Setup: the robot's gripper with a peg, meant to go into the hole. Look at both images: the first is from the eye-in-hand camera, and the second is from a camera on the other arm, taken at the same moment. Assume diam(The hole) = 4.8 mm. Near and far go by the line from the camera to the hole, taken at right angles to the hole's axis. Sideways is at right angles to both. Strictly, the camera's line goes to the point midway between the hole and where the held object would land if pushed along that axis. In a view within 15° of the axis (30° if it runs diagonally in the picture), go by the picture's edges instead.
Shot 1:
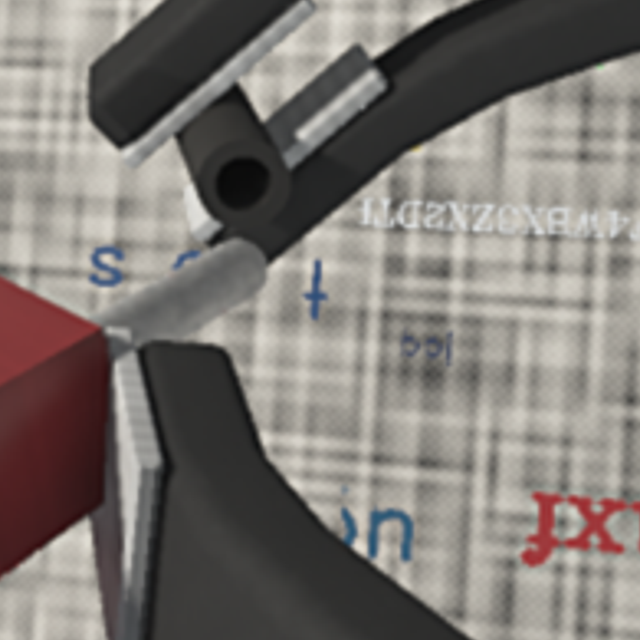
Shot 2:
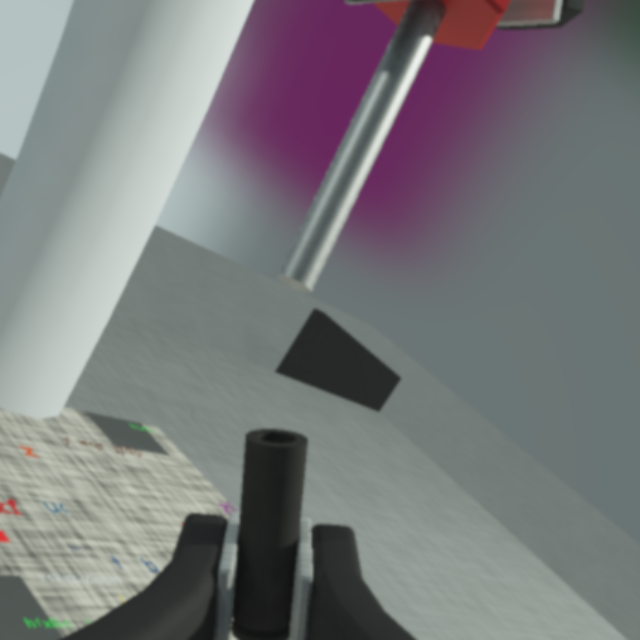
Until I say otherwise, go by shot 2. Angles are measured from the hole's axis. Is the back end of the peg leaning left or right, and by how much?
Right, 21°
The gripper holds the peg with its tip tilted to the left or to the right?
The tip is tilted to the left.
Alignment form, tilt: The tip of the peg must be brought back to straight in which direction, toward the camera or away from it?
The tip must be brought back 22° away from the camera.
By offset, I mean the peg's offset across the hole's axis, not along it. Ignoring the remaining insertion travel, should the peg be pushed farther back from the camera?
No.
